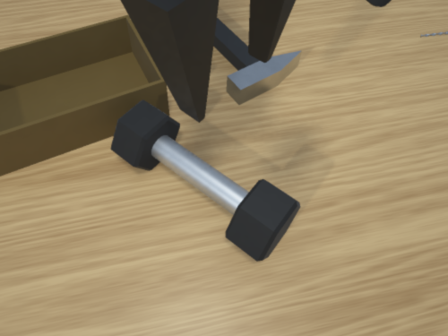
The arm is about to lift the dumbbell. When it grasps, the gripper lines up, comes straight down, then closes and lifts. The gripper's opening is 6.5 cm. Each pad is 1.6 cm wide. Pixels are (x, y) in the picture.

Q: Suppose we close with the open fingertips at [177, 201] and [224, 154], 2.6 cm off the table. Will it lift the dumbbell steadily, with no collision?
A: Yes
